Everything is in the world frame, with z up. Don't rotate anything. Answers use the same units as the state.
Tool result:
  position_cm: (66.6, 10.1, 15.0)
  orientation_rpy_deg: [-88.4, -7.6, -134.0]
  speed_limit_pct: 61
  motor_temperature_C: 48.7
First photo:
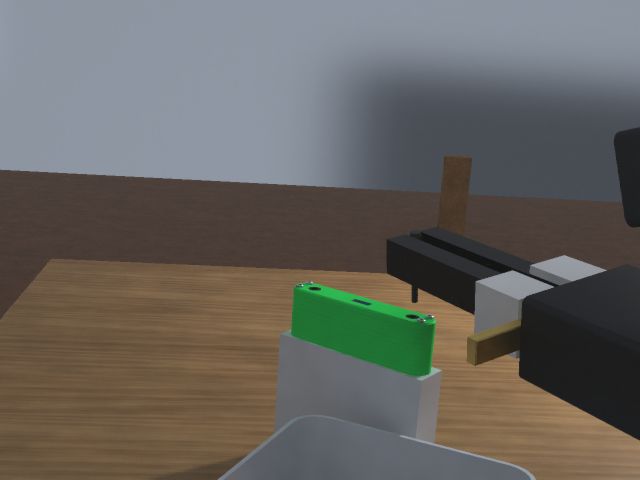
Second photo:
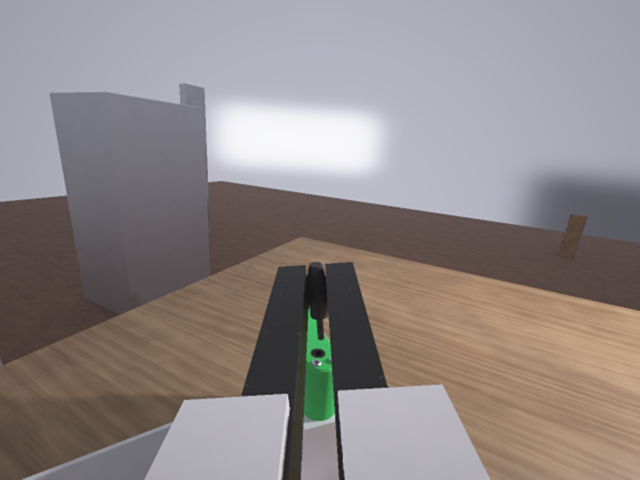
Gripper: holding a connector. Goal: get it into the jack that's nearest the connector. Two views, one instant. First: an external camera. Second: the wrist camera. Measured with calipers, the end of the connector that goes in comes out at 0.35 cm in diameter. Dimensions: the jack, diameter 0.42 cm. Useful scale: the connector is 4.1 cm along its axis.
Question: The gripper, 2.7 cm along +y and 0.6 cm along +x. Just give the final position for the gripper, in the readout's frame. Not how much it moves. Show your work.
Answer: Now at (66.6, 10.1, 15.0)
Move by (0.6, 2.7, 0.0)
x: 66.6 + 0.6 = 67.2
y: 10.1 + 2.7 = 12.8
z: 15.0 + 0.0 = 15.0
=> (67.2, 12.8, 15.0)
